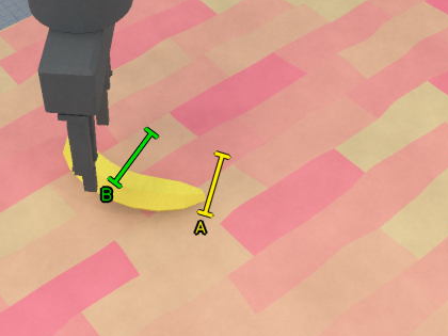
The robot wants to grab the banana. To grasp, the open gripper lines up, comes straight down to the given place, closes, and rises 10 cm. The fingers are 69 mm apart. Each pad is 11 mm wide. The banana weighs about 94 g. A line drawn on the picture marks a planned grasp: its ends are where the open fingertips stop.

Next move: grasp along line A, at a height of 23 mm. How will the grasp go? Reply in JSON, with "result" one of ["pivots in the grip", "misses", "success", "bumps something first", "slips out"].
{"result": "misses"}
